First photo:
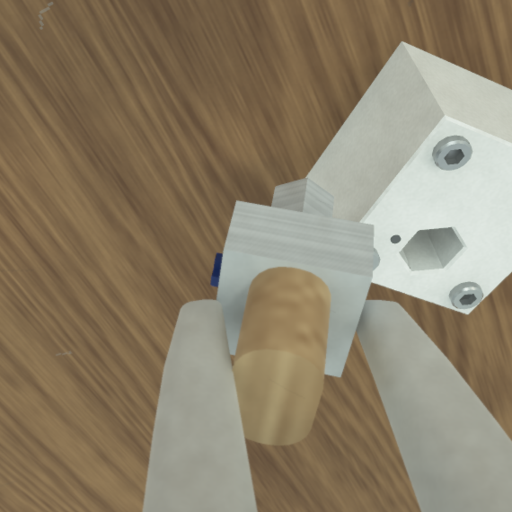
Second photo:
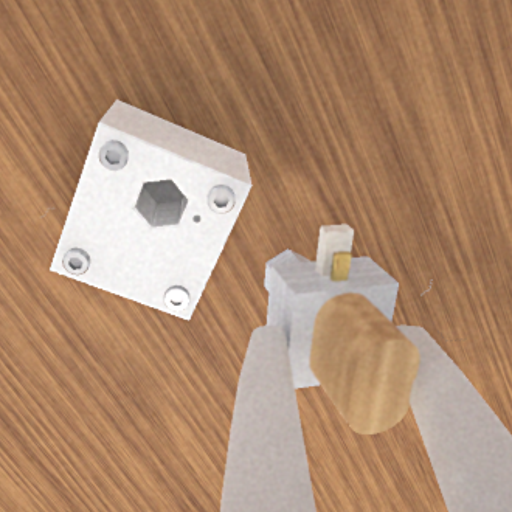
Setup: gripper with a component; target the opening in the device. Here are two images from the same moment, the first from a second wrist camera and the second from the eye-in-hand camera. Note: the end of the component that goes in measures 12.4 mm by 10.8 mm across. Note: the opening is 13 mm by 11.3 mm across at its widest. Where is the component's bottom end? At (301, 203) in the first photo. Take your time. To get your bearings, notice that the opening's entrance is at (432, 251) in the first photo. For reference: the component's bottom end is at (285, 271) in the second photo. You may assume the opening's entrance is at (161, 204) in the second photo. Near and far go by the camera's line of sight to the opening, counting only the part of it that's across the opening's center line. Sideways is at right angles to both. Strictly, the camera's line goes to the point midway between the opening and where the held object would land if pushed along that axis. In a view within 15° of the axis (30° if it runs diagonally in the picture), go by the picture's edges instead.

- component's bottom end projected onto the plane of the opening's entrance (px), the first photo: (298, 190)
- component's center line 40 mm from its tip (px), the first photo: (278, 359)
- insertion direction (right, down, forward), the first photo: [-0.01, -0.67, 0.75]
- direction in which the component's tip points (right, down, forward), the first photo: [0.24, -0.63, 0.74]
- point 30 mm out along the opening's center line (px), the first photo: (482, 364)
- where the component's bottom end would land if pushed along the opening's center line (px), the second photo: (283, 264)
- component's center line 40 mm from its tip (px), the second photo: (362, 364)
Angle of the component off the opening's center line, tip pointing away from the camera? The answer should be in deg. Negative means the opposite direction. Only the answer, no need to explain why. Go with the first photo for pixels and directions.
8
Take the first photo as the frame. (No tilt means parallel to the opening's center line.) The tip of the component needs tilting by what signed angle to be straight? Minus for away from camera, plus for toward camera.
+8°
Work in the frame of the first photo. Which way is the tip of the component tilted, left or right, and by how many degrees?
Right, 13 degrees
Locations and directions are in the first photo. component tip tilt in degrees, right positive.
13
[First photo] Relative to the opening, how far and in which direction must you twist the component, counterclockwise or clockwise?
Twist it 21° clockwise.
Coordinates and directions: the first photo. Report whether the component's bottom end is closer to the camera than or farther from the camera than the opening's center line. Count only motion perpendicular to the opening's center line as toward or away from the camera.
closer
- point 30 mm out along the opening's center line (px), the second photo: (150, 255)
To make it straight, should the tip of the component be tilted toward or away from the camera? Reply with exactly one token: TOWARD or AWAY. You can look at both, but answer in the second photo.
AWAY
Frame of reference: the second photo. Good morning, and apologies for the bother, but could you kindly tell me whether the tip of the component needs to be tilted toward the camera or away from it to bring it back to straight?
Away
